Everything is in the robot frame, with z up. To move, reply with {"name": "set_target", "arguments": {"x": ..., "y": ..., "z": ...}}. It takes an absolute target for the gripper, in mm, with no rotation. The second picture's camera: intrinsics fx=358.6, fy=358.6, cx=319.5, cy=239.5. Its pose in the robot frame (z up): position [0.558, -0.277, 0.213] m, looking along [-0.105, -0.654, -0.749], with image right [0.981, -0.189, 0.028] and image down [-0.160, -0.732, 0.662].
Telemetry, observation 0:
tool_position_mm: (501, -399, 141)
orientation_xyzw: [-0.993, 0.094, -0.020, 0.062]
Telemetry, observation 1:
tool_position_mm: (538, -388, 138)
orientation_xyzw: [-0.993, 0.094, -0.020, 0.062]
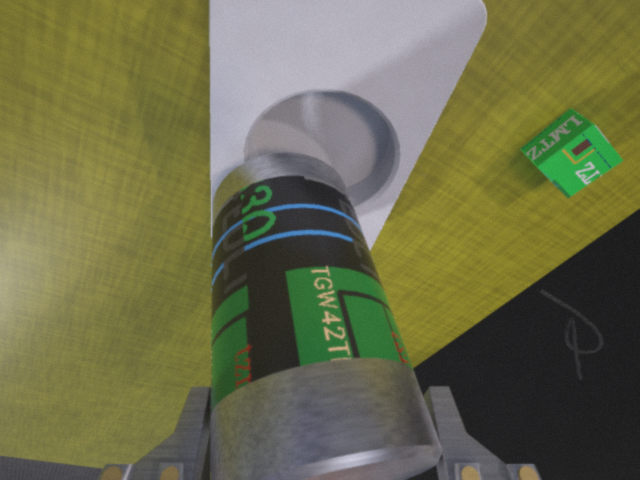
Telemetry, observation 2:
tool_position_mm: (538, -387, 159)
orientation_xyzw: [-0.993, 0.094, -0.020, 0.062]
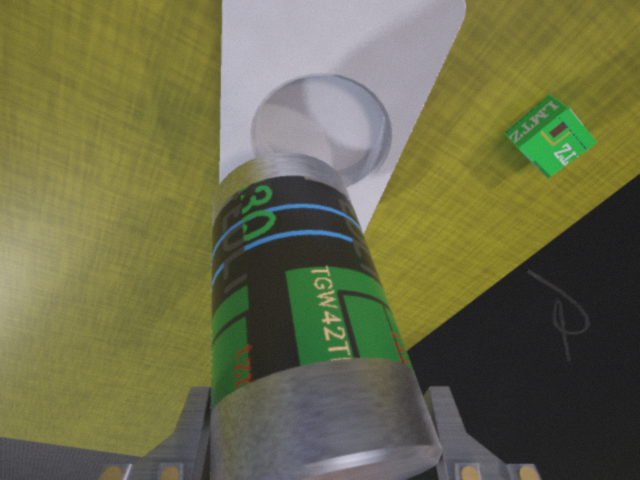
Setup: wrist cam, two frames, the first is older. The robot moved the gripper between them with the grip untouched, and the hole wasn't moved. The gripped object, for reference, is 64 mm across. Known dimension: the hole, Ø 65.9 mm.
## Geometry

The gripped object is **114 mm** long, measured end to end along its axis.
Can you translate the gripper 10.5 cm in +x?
{"name": "set_target", "arguments": {"x": 643, "y": -387, "z": 159}}
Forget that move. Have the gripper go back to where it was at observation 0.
{"name": "set_target", "arguments": {"x": 501, "y": -399, "z": 141}}
